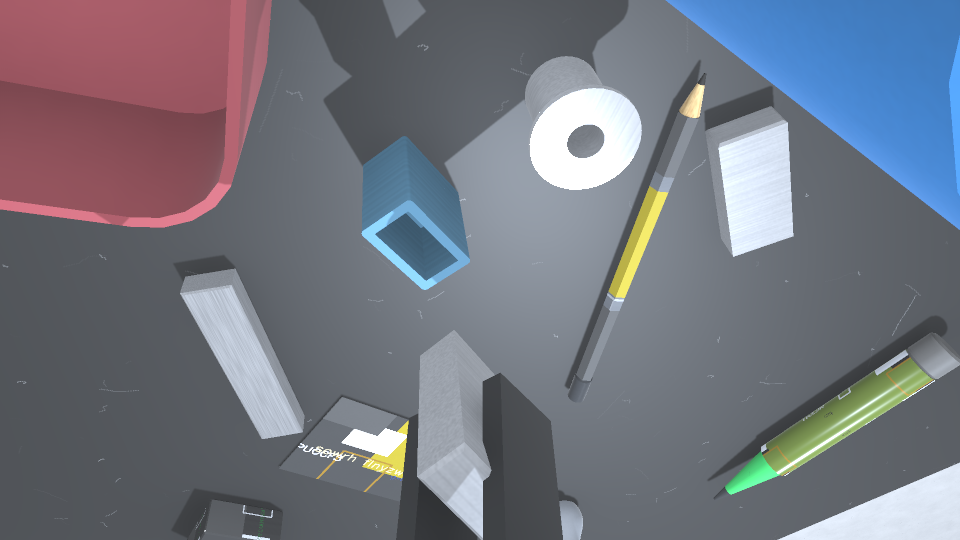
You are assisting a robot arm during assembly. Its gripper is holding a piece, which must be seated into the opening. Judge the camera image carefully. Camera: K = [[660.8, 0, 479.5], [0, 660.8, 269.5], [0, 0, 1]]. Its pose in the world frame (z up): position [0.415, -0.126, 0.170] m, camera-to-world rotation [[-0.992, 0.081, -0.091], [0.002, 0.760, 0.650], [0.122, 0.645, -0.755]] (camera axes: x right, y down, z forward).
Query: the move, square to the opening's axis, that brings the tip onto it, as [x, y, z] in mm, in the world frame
[8.6, -10.5, 0.0]
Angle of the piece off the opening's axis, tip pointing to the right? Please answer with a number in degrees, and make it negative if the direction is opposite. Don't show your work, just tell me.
+1
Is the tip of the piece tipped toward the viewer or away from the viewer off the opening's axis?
Away
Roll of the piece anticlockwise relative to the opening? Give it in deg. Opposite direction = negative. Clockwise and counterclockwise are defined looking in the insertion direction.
+1
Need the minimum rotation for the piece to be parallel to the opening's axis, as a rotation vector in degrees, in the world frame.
[-22, -2, 0]
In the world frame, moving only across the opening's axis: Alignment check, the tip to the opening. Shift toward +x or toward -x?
+x
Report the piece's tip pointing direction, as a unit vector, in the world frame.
[-0.04, 0.37, -0.93]
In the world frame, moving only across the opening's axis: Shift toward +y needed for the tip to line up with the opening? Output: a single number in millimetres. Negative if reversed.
-10
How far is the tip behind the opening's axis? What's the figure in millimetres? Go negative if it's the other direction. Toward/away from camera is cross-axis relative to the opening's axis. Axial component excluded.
+11
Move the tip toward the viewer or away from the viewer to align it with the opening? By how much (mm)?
11 mm toward
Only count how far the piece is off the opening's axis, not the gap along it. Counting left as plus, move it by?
8 mm
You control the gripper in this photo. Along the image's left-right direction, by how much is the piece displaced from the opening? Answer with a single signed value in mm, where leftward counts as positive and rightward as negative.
-8 mm
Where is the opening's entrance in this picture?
x=417, y=247
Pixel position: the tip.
x=464, y=371
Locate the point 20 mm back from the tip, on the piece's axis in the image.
x=469, y=416
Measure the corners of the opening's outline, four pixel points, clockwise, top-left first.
x=374, y=234, x=408, y=211, x=458, y=260, x=426, y=280
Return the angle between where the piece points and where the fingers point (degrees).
20
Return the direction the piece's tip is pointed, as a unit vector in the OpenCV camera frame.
[-0.07, -0.32, 0.94]
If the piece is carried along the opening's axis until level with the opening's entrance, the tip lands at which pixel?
x=451, y=275
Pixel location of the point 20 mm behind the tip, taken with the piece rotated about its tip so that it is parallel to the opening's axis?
x=474, y=442
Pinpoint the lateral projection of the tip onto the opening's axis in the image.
x=425, y=344
